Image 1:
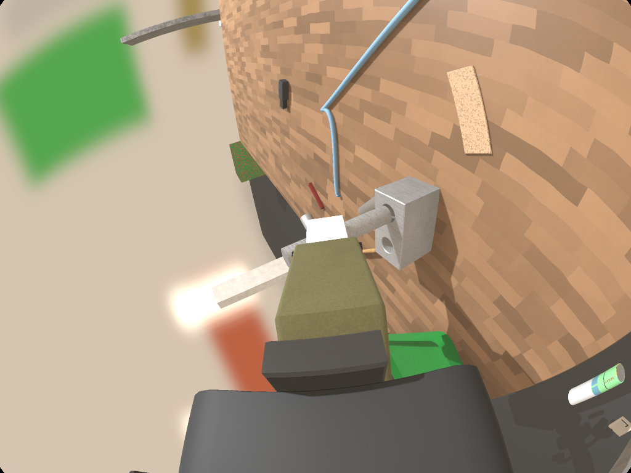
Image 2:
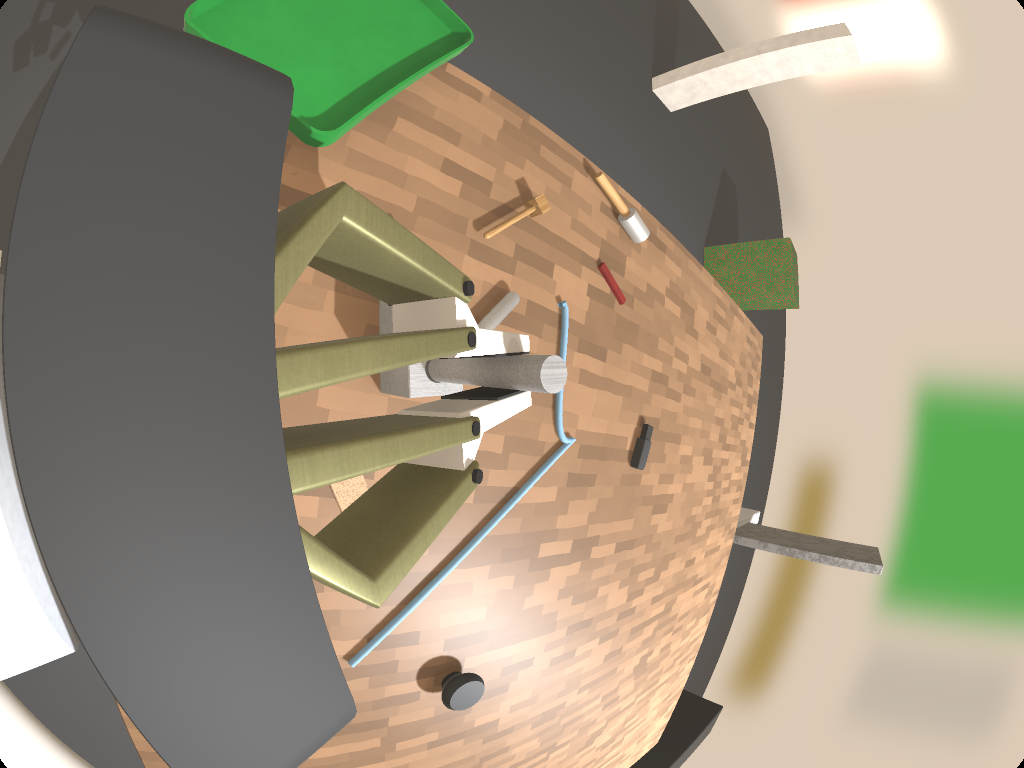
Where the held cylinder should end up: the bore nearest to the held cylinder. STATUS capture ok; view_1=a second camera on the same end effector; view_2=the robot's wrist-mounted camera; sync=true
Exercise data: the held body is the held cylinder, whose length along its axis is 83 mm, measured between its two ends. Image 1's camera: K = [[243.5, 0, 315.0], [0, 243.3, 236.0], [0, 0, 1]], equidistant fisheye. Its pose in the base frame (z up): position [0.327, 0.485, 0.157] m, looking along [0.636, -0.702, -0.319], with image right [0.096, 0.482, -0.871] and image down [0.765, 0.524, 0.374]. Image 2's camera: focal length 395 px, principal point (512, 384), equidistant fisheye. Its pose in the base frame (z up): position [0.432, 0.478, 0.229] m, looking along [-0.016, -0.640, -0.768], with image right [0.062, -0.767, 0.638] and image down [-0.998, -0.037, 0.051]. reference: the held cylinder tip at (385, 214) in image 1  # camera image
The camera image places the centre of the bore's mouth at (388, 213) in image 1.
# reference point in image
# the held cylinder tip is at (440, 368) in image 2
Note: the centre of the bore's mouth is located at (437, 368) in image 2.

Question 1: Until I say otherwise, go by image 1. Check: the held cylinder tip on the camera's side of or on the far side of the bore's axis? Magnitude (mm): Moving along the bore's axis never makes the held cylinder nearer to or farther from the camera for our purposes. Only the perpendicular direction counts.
Camera's side, 0.1 mm
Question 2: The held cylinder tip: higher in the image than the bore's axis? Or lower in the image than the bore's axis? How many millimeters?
0.0 mm
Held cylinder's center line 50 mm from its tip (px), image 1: (330, 238)
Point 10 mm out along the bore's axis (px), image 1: (378, 217)
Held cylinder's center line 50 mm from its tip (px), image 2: (497, 371)
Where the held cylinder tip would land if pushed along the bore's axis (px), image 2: (437, 368)
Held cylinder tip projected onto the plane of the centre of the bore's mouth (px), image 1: (388, 213)
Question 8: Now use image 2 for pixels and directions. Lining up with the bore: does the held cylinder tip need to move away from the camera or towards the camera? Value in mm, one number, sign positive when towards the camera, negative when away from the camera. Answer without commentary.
-0.1
